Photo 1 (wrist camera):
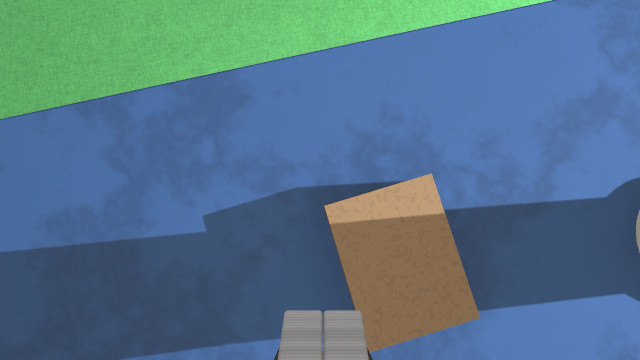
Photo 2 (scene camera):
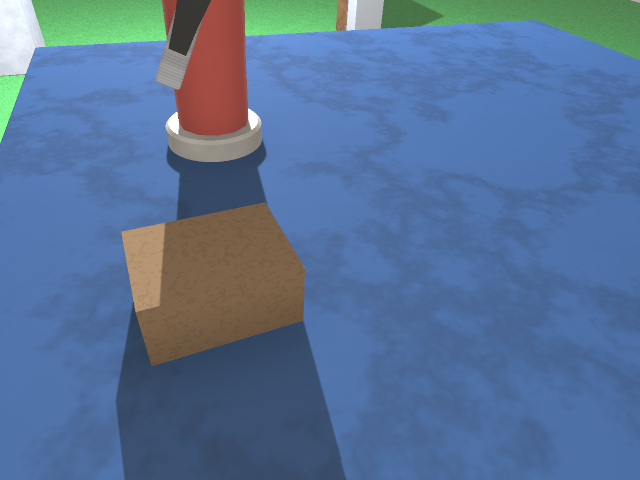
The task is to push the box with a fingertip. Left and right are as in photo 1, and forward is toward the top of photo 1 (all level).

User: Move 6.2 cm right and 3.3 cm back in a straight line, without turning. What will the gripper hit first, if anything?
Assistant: Nothing
